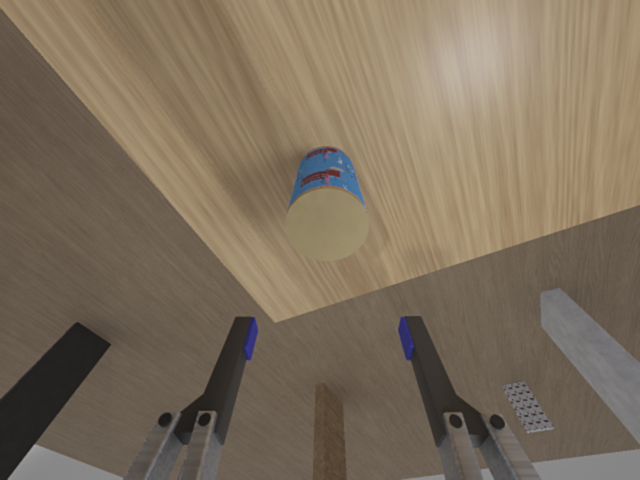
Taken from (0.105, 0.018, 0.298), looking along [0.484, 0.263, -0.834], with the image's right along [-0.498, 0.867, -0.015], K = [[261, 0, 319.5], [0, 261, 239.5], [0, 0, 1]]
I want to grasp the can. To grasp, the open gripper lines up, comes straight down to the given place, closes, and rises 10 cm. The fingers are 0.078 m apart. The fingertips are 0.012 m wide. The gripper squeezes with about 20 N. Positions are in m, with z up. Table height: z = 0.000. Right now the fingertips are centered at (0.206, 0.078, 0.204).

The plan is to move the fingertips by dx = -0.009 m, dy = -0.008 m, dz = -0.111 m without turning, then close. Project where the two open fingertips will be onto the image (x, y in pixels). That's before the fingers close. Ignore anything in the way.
(279, 211) and (368, 210)

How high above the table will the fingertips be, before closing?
0.093 m

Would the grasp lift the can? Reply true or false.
true

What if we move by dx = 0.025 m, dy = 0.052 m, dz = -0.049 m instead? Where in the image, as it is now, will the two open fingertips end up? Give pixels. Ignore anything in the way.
(318, 312) and (415, 312)

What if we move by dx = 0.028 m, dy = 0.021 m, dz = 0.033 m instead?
(259, 419) and (410, 420)

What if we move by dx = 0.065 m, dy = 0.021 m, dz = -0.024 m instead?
(257, 355) and (358, 355)

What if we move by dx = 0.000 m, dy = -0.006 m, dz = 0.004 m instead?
(244, 324) and (391, 324)
